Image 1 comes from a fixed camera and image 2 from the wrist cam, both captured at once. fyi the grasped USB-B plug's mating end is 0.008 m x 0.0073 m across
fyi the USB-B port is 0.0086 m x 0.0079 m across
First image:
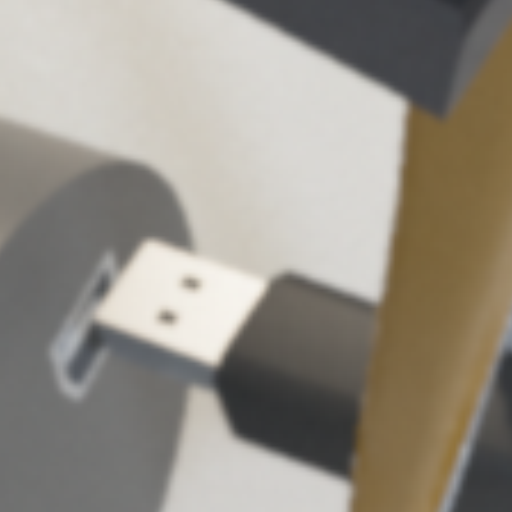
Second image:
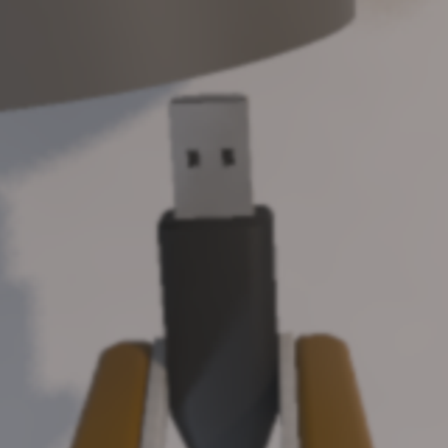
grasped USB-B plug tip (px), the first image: [129, 305]
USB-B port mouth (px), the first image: [89, 332]
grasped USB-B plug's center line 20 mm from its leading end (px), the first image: [346, 386]
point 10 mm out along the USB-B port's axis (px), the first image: [200, 370]
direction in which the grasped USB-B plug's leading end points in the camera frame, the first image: [-0.87, -0.31, 0.37]
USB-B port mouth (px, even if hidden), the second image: [203, 43]
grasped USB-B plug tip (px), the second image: [209, 96]
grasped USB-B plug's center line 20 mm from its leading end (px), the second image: [219, 287]
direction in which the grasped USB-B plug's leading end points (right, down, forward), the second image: [-0.04, -0.95, -0.31]
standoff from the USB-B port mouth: 4.4 mm
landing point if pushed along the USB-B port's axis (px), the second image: [202, 53]
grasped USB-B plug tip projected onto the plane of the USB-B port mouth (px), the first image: [79, 288]
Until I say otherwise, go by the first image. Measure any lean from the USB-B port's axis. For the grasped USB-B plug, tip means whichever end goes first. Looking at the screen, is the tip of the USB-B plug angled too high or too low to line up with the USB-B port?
Too high
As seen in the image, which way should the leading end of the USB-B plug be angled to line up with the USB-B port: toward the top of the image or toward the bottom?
bottom
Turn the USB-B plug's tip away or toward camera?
toward
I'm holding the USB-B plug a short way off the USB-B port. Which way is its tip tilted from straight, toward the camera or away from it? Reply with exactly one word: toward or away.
away
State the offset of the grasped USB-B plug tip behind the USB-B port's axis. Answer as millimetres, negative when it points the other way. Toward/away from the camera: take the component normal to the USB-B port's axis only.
-5.3
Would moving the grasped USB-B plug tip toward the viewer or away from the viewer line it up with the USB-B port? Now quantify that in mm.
away, 5.3 mm
